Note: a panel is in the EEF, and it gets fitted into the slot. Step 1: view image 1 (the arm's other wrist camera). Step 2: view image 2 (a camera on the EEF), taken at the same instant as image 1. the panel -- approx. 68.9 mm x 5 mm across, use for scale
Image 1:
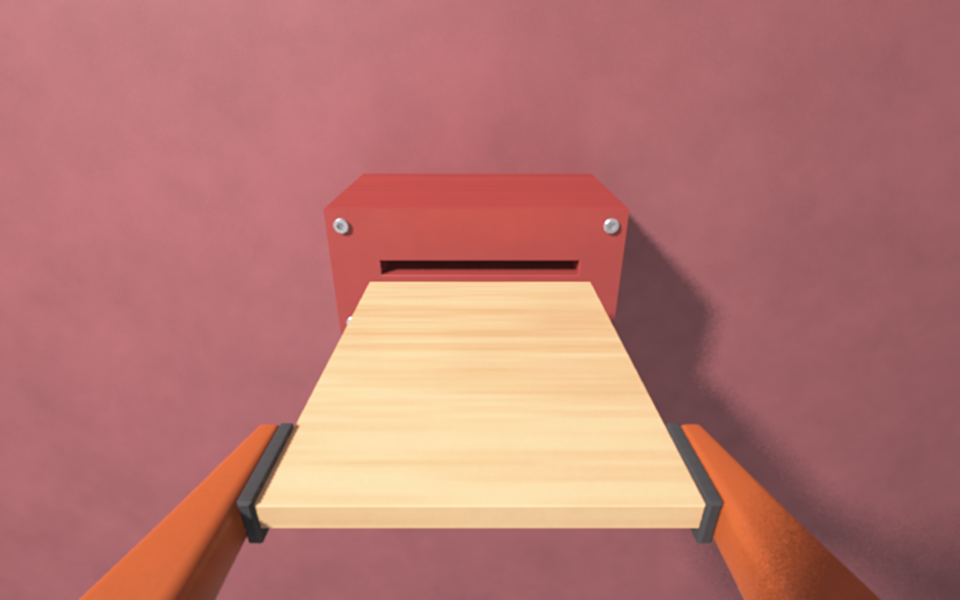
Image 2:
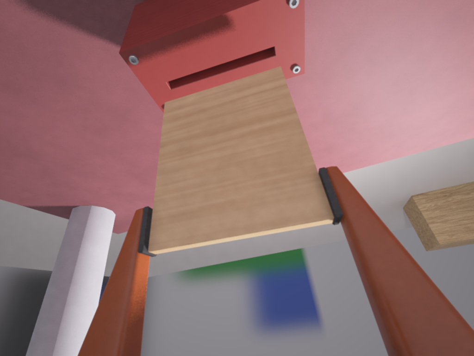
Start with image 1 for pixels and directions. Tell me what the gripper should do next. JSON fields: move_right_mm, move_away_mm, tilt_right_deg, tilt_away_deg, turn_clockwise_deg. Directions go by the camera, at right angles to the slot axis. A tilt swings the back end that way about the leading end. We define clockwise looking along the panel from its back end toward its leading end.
{"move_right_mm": 0.0, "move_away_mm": 0.2, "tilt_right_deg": 0, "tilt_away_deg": 0, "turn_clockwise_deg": 0}
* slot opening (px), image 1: (480, 267)
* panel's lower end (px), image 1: (480, 289)
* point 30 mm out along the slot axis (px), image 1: (480, 305)
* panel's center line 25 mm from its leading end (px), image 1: (480, 327)
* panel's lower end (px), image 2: (221, 88)
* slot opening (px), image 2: (219, 69)
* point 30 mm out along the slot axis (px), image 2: (222, 101)
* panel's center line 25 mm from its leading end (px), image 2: (224, 119)
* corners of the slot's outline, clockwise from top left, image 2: (166, 82), (274, 46), (275, 55), (170, 89)
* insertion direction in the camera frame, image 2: [-0.10, -0.85, 0.52]
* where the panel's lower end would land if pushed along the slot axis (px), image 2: (219, 69)
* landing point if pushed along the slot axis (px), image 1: (480, 267)
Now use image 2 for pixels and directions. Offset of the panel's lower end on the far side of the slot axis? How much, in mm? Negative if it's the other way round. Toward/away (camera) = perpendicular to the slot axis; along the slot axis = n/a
0
